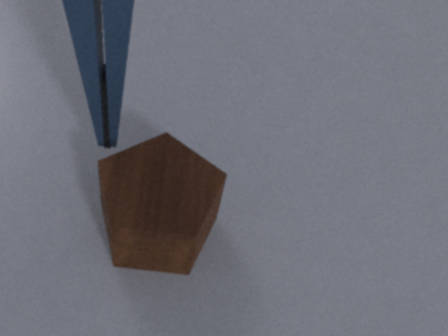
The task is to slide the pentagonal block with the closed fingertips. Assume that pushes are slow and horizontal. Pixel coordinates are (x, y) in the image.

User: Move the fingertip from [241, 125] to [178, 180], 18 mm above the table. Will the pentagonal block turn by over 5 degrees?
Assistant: No.
